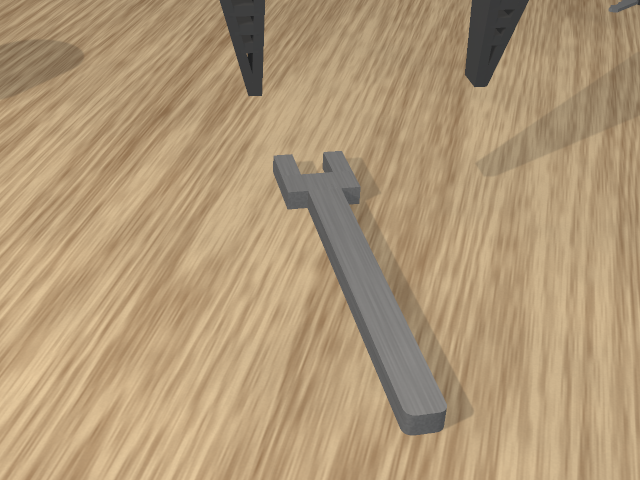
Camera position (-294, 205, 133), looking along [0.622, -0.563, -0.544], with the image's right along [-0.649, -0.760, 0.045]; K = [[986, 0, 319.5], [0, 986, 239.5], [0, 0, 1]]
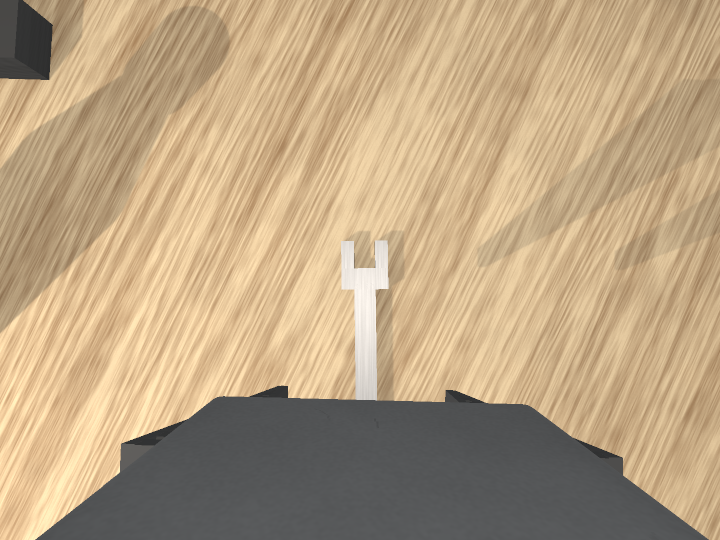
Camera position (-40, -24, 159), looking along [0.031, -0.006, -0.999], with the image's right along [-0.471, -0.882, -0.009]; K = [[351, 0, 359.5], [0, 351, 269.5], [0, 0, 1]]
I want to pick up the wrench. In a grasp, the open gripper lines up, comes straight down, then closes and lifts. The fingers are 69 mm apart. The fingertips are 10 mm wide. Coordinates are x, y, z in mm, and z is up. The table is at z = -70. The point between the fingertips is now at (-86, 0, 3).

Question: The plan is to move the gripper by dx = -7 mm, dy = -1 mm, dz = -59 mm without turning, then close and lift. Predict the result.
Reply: The fingers miss it, and close on air.

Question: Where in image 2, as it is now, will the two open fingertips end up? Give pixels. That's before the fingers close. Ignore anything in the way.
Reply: (314, 374) and (428, 377)
